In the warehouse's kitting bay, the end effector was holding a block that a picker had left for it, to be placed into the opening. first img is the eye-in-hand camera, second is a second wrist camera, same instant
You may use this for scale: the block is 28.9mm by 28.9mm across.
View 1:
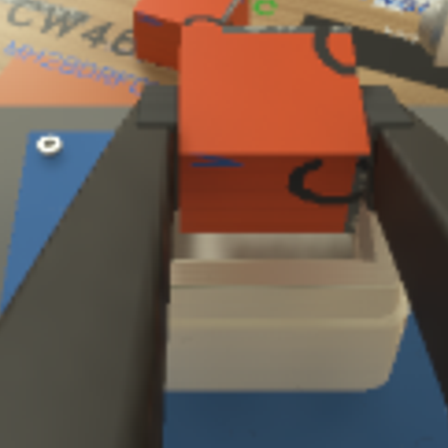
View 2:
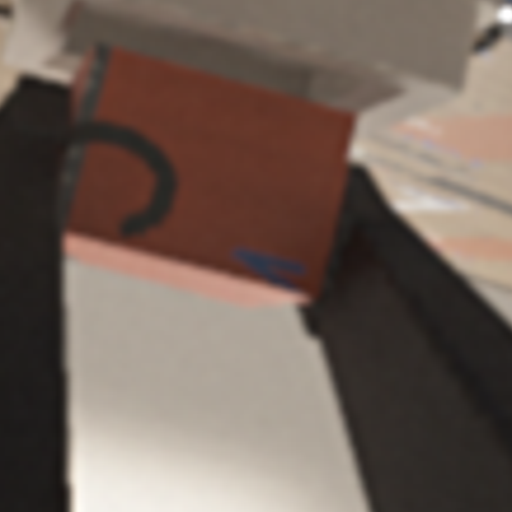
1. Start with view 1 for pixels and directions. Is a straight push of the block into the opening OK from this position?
Yes. It's lined up and straight, so push it straight in.
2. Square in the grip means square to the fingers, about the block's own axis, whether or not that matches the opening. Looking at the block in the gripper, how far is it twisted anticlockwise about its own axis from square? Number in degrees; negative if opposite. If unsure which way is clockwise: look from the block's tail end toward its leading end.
0
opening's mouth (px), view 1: [262, 178]
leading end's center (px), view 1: [263, 168]
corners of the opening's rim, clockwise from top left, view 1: [173, 113], [342, 113], [363, 252], [170, 252]
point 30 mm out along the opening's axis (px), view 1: [272, 54]
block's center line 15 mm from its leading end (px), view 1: [267, 108]
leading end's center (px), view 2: [199, 101]
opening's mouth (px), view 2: [205, 77]
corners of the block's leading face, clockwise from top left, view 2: [95, 41], [359, 113], [284, 150], [62, 90]
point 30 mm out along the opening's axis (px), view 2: [143, 330]
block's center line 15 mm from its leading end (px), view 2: [168, 226]
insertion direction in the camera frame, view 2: [0.24, -0.96, 0.14]
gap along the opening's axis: 3 mm
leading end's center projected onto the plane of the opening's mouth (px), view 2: [205, 77]
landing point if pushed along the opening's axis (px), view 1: [262, 178]
